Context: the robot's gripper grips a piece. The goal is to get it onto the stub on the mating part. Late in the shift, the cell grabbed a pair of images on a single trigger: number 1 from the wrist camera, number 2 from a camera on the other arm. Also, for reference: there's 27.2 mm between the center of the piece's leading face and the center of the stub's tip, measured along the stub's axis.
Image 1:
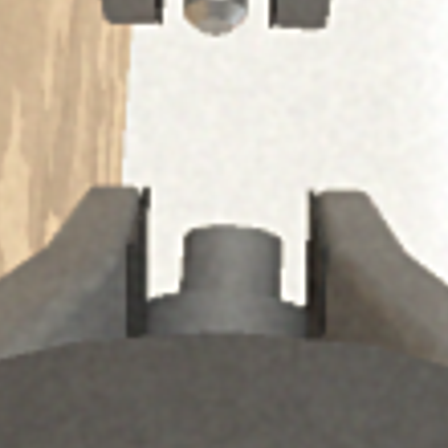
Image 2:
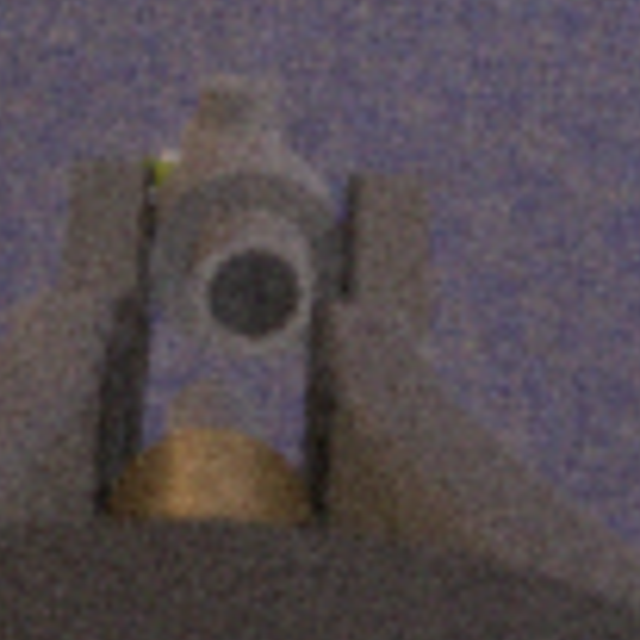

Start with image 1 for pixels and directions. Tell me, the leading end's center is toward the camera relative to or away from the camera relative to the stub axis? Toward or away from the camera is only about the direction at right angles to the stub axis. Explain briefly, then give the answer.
Image 1: leading end at [234, 237], stub at [214, 27]
Image 2: leading end at [253, 293], stub at [215, 418]
Let g be the gap along the axis, d the offset away from image 1's camera, and s the offset to the right in image 1
s ≈ 3.2 mm
In image 1 it looks 26.3 mm out along the axis: 0.88 g + 0.47 d = 26.3
In image 2 it looks 12.2 mm out along the axis: 0.28 g + 0.96 d = 12.2
Solving: g = 27.4 mm, d = 4.7 mm
Final answer: away
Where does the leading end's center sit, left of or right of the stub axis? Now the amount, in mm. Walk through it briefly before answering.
Leading end at [234, 237], stub at [214, 27]
Gap along the axis ≈ 27.2 mm
Pushed straight on, it lands at [238, 45]
Its miss has a component of 24.2 px right
Scale that way ≈ 7.57 px/mm
Offset = 24.2 / 7.57 = 3.2 mm
Final answer: right, 3.2 mm
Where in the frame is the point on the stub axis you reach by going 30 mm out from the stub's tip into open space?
[207, 245]
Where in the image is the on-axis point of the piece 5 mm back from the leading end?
[231, 276]
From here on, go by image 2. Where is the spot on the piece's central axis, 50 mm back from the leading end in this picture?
[232, 164]
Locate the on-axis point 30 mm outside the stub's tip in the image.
[219, 334]
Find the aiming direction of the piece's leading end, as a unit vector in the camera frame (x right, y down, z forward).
[0.11, 0.23, -0.97]
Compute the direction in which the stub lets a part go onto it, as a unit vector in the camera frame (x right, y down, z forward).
[0.06, 0.15, -0.99]
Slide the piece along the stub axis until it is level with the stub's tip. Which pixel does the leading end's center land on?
[254, 364]
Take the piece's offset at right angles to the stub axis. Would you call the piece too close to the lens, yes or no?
Yes
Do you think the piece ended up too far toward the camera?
Yes
